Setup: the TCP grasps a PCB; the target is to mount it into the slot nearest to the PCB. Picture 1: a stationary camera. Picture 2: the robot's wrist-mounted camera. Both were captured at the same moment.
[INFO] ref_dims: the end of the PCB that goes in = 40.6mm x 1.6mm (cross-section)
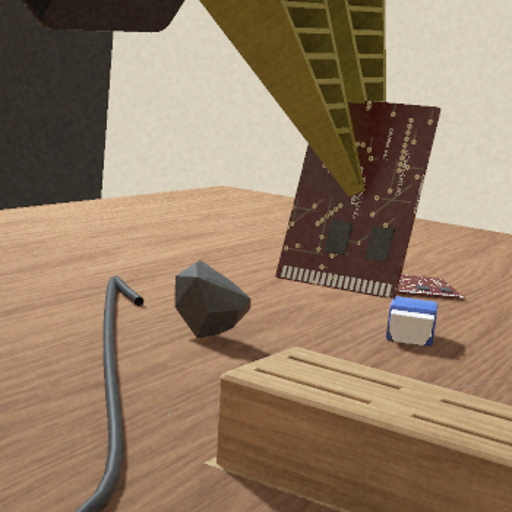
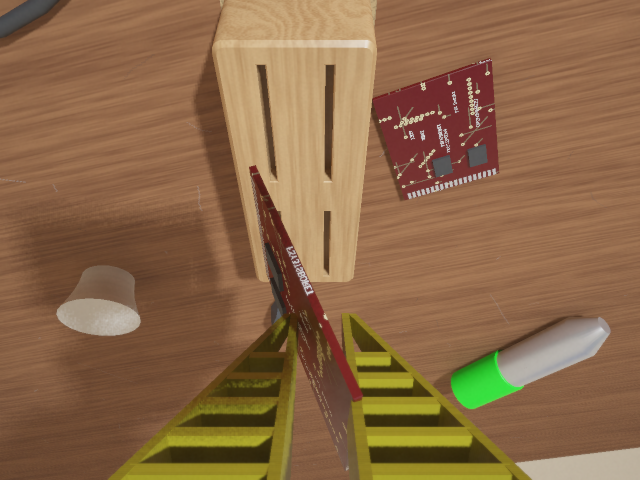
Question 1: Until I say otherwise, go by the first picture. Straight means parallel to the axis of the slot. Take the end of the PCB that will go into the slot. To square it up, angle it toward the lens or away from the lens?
Away from the lens
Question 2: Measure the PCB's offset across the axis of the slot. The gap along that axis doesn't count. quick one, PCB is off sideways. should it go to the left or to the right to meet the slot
to the left
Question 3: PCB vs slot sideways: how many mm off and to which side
4.2 mm, right
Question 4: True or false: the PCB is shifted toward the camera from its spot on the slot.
True
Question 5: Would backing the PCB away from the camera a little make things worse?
No
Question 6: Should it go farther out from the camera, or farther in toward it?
Farther out from the camera, 2.7 mm.
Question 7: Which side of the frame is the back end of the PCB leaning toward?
Right
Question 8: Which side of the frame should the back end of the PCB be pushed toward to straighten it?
Left
